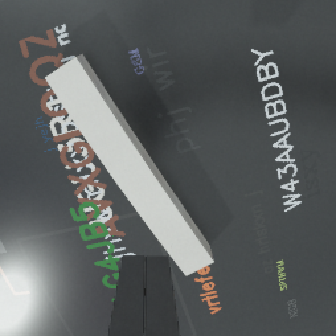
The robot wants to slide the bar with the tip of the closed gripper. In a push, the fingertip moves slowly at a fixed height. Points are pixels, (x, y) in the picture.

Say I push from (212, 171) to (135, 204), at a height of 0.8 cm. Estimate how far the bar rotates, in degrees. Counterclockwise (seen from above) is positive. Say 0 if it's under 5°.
-25

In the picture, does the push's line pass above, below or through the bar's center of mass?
Below it

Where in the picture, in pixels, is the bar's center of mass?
(136, 173)

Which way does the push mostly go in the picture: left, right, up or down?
left
